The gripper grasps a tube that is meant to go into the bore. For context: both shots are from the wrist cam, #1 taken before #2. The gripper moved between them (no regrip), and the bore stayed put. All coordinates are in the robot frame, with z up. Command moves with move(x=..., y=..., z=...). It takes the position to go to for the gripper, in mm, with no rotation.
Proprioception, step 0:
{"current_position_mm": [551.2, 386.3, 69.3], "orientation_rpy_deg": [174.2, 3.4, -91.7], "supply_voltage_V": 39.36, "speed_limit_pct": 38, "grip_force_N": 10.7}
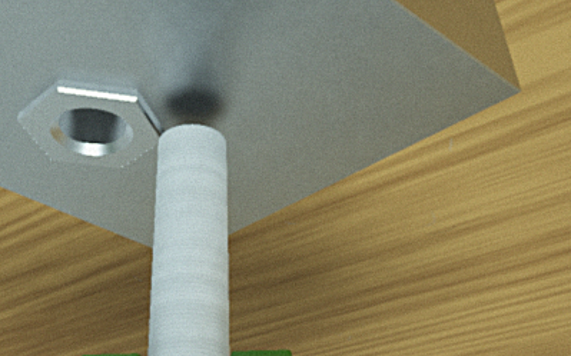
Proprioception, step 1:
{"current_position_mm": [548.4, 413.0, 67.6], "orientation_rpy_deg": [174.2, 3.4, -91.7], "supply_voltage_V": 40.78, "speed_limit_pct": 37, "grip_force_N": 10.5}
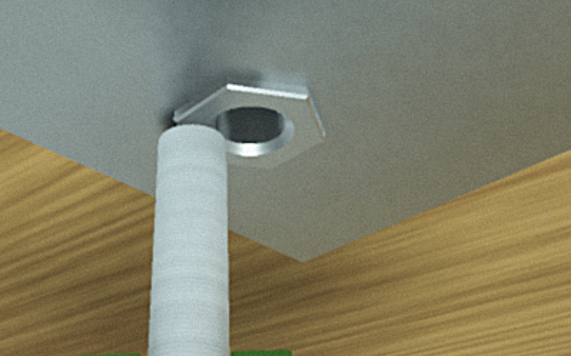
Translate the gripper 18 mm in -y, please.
move(x=548.4, y=395.0, z=67.6)
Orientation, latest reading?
[174.2, 3.4, -91.7]
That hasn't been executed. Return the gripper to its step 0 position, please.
move(x=551.2, y=386.3, z=69.3)
